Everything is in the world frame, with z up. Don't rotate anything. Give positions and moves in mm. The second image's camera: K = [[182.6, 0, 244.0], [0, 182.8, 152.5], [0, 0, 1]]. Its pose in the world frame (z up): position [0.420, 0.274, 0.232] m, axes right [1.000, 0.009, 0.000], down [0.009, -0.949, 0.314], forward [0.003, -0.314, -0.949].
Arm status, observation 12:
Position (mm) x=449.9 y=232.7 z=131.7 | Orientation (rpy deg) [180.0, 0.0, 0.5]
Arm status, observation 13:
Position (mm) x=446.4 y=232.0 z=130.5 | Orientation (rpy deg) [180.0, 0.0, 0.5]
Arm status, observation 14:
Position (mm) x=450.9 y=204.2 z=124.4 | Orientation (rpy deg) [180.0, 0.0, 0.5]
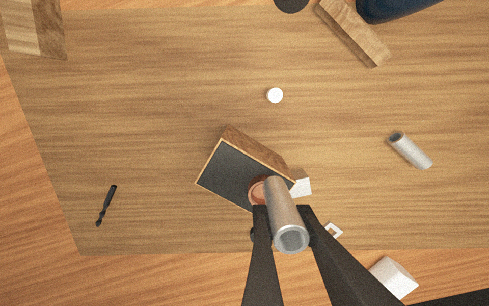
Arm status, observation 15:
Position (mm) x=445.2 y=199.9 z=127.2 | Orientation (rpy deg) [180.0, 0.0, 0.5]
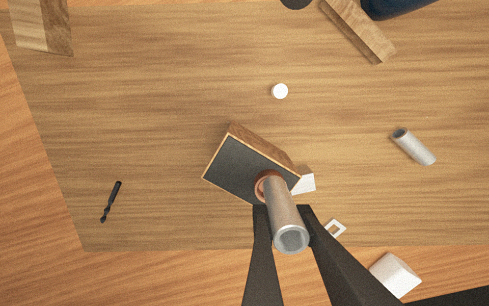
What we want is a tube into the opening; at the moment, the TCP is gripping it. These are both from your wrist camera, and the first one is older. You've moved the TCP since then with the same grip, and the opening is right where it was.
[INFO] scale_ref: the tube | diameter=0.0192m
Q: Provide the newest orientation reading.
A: [180.0, 0.0, 0.5]

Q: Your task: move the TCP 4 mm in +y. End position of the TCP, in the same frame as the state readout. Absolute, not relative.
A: x=445.2 y=203.9 z=127.2

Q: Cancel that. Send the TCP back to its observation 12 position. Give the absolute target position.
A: x=449.9 y=232.7 z=131.7

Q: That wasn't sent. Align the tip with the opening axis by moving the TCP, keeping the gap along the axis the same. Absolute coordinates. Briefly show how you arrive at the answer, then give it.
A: Now at x=445.2 y=199.9 z=127.2
Move by x=-0.8 y=-8.1 z=0.0
x: 445.2 - 0.8 = 444.4
y: 199.9 - 8.1 = 191.8
z: 127.2 + 0.0 = 127.2
So: x=444.4 y=191.8 z=127.2
